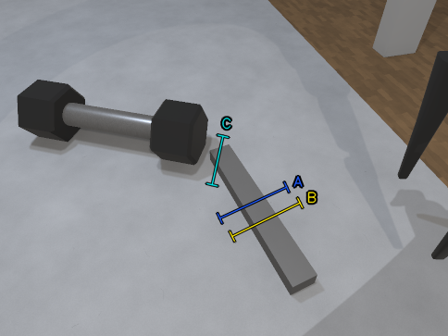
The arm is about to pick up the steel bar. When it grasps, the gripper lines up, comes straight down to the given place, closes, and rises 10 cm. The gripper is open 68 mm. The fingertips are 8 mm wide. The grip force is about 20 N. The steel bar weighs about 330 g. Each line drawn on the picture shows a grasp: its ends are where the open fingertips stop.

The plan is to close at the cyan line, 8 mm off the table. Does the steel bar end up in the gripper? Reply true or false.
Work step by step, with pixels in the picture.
Open fingertips: (212, 184) and (223, 136)
Way in: clear.
The fingers overlap it by 6 mm from their tips.
They meet a corner or a slope.
That's too steep for friction to hold.
Answer: false
